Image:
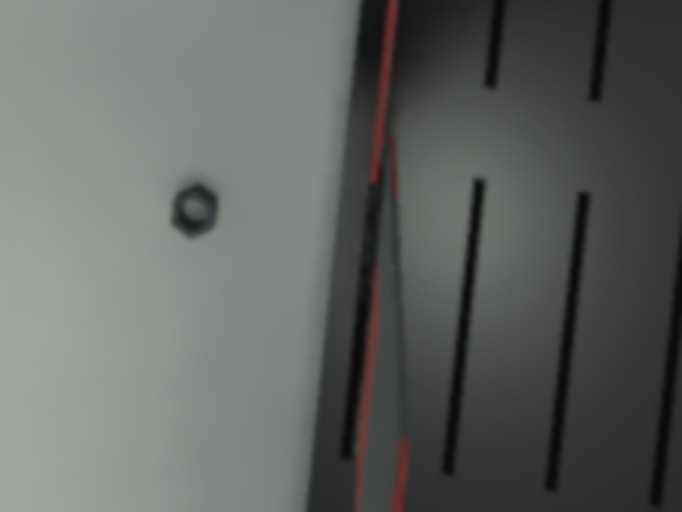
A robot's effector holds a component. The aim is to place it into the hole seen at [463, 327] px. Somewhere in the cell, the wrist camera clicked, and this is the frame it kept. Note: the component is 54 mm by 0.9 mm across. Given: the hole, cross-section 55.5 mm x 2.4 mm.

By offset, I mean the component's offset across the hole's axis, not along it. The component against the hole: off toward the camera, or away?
toward the camera

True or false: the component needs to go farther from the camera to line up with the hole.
True

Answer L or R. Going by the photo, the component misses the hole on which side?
L

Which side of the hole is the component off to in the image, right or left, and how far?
Left, 15.7 mm

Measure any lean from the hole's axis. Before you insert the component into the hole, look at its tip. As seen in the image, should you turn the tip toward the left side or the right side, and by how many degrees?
The right side, 3 degrees

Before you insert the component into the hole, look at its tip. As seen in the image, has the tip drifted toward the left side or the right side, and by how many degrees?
The left side, 3 degrees
